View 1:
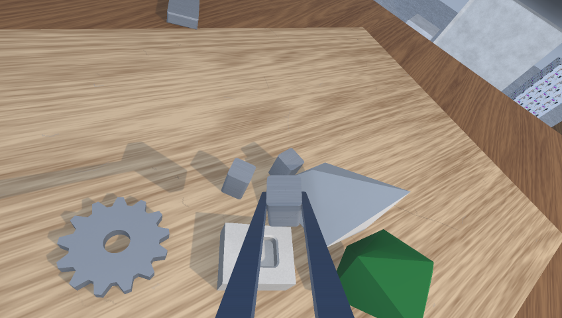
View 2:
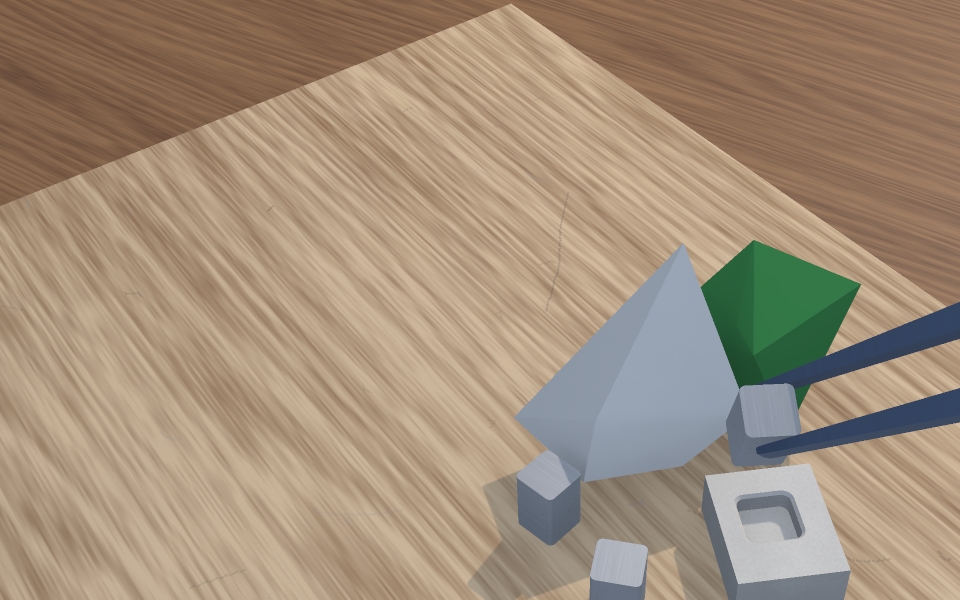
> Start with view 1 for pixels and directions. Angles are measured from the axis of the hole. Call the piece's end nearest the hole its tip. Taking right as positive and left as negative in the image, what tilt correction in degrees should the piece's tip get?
-20.5°
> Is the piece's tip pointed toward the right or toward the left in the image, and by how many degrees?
Toward the right, 20.5°
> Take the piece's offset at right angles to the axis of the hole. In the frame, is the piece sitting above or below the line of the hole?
Above
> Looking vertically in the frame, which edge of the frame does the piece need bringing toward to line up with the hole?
The bottom edge
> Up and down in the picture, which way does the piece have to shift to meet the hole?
Down
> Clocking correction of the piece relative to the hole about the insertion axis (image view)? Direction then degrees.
CCW 3.9 deg
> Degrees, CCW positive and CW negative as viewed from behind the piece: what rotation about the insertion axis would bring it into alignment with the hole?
3.9°
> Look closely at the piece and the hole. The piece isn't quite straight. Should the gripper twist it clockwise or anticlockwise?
anticlockwise
